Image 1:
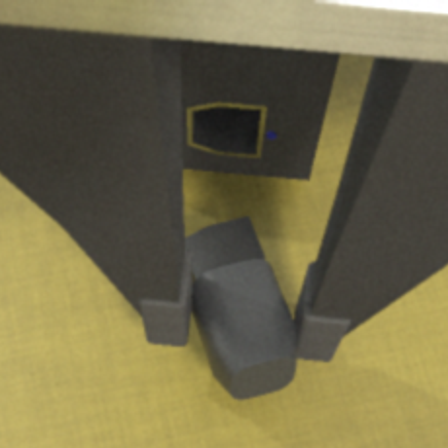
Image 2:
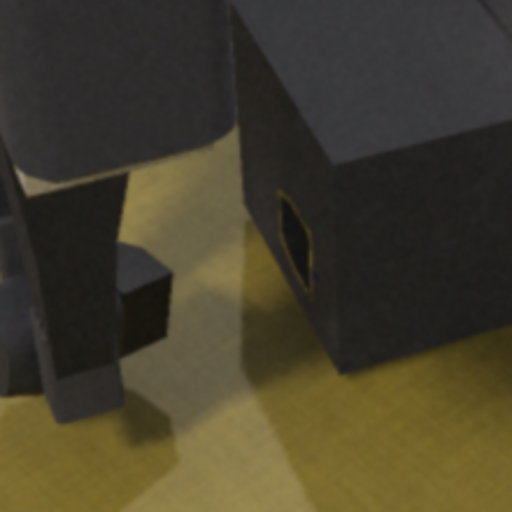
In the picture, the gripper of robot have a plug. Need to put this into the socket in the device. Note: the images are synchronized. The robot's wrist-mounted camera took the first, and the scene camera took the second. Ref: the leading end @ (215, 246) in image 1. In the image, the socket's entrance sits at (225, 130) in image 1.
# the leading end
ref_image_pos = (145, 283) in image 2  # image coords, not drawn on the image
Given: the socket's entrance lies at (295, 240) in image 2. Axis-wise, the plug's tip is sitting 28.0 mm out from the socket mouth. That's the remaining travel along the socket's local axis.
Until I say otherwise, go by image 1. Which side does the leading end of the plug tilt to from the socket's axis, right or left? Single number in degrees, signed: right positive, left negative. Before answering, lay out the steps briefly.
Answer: Leading end at (215, 246)
30 mm back along its center line: (258, 366)
If it were straight, that would be at (199, 382)
The difference has a component of 56.2 px right
At about 5.07 px/mm, that's 56.2 / 5.07 = 11.1 mm
Its back end leans asin(11.1 / 30) = 22° that way, so its leading end points left
So: -22
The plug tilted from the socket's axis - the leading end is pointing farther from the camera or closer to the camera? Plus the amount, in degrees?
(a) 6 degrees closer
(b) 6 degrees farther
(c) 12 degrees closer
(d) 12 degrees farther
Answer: d
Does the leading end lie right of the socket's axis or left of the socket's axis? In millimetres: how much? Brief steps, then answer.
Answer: Leading end at (215, 246), socket at (225, 130)
Gap along the axis ≈ 28.0 mm
Pushed straight in, it lands at (228, 130)
Its miss has a component of 3.4 px right
Scale that way ≈ 4.59 px/mm
Offset = 3.4 / 4.59 = 0.7 mm
So: 0.7 mm right
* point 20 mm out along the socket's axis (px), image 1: (215, 212)
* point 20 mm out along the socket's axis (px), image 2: (188, 269)
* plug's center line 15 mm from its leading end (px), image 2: (74, 314)
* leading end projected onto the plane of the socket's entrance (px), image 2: (297, 242)
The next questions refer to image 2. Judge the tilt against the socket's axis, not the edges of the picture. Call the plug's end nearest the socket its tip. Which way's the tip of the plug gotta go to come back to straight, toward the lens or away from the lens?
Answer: Toward
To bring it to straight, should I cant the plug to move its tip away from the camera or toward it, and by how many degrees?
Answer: Tip toward the camera, 23°
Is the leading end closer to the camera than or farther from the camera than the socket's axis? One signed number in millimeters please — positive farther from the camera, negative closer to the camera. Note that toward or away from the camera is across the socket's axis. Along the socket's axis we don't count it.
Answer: -0.7
